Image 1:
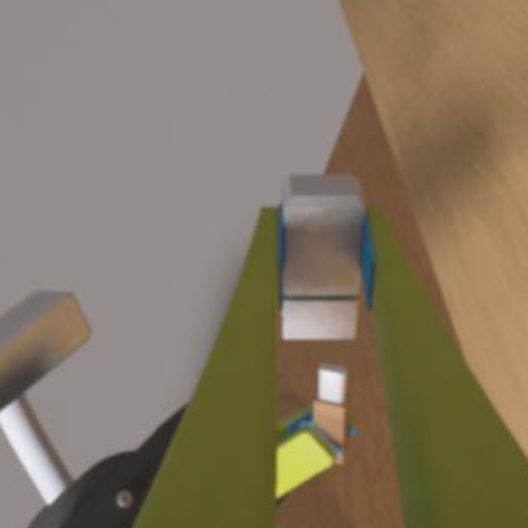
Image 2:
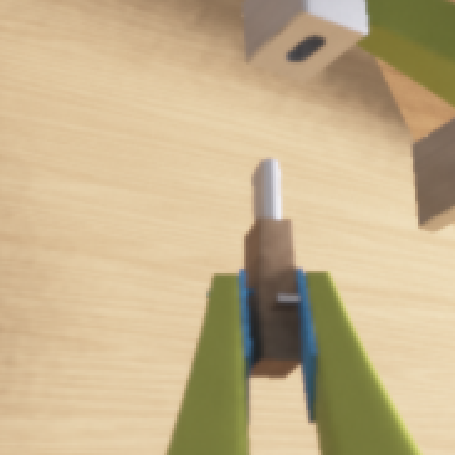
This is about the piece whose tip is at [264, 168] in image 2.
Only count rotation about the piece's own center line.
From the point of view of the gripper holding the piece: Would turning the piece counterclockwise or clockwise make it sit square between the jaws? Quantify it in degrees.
Counterclockwise, 14 degrees
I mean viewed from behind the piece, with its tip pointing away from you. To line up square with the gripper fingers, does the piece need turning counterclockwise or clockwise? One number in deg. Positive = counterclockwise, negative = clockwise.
+14
